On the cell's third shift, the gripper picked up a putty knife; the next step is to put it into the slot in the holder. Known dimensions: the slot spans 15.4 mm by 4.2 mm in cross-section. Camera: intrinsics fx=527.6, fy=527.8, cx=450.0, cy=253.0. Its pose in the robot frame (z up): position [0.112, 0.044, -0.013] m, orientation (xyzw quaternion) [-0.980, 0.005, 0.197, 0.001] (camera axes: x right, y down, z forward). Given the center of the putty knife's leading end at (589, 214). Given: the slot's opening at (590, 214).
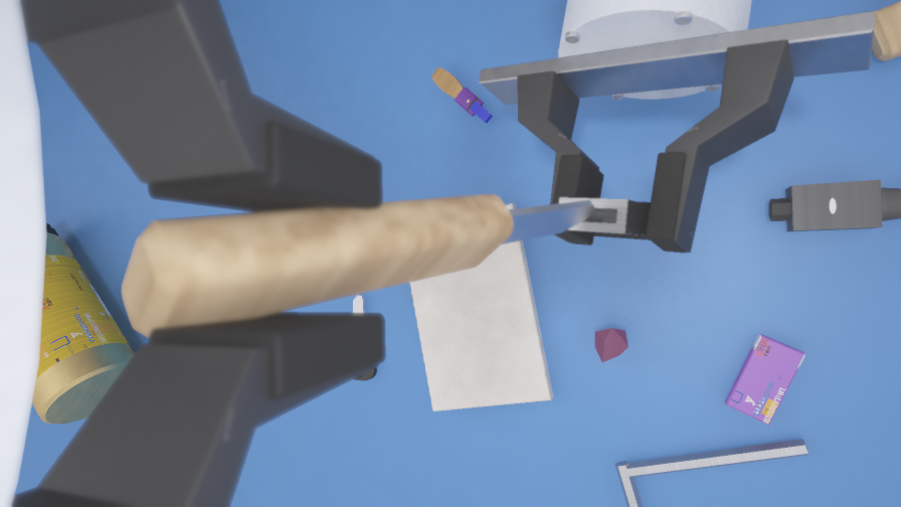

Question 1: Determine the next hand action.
Tilt the putty knife's back end 8° up in the image and 5° closer to the camera, pivoting on its tip. Turn it 39° clockwise, as seen from its back end. Then slide it straight in.
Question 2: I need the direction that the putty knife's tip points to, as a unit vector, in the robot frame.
[0.35, 0.13, -0.93]
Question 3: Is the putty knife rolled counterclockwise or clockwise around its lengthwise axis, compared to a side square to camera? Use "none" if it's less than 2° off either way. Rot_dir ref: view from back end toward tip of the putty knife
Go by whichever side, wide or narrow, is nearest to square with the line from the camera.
Counterclockwise
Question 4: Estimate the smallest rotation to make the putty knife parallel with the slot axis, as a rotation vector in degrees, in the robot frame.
[-7, 6, -2]
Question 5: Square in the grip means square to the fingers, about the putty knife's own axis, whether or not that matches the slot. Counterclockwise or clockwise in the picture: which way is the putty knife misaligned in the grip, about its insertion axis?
counterclockwise
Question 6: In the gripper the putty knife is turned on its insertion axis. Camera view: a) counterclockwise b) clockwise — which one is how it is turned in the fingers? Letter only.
a
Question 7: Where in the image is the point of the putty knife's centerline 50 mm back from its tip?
(477, 232)
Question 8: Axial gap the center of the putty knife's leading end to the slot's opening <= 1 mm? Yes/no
Yes
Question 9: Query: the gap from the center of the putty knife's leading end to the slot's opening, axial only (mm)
0.5 mm
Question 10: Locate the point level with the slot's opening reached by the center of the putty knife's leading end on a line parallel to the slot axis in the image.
(589, 214)
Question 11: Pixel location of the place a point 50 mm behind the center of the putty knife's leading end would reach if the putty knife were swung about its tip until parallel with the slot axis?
(496, 201)
